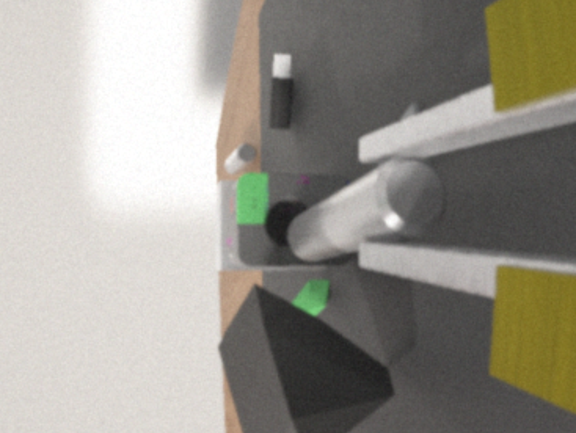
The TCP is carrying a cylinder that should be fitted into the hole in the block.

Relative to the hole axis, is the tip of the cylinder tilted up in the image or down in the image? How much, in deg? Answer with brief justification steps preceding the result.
Tip at [310, 237]
50 mm back along its center line: [355, 218]
If it were straight, that would be at [355, 230]
The difference has a component of 12.3 px up in the image
At about 3.37 px/mm, that's 12.3 / 3.37 = 3.6 mm
Its back end leans asin(3.6 / 50) = 4° that way, so its tip points down in the image
Answer: Down, 4°
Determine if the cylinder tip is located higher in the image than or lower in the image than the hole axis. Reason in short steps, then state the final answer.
Tip at [310, 237], hole at [290, 222]
Gap along the axis ≈ 12.8 mm
Pushed straight in, it lands at [302, 238]
Its miss has a component of 15.5 px down in the image
Scale that way ≈ 2.44 px/mm
Offset = 15.5 / 2.44 = 6.4 mm
Answer: Lower
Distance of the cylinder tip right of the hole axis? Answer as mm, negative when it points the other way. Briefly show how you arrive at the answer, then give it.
Tip at [310, 237], hole at [290, 222]
Gap along the axis ≈ 12.8 mm
Pushed straight in, it lands at [302, 238]
Its miss has a component of 11.8 px right
Scale that way ≈ 2.37 px/mm
Offset = 11.8 / 2.37 = 5.0 mm
Answer: +5.0
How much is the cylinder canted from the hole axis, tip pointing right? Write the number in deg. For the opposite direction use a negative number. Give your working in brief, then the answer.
Tip at [310, 237]
50 mm back along its center line: [355, 218]
If it were straight, that would be at [355, 230]
The difference has a component of 0.5 px right
At about 3.14 px/mm, that's 0.5 / 3.14 = 0.2 mm
Its back end leans asin(0.2 / 50) = 0° that way
Answer: 0
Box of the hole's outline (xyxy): [266, 198, 313, 246]
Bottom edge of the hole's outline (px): [290, 247]
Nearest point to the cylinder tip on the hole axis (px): [298, 220]
